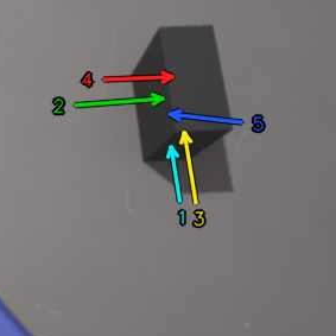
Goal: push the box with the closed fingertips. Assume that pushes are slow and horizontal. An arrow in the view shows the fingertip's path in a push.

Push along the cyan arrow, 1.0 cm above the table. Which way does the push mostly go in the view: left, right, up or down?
up

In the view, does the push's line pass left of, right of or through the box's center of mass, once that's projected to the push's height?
Through it

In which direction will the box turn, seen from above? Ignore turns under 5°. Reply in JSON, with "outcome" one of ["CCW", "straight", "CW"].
{"outcome": "straight"}
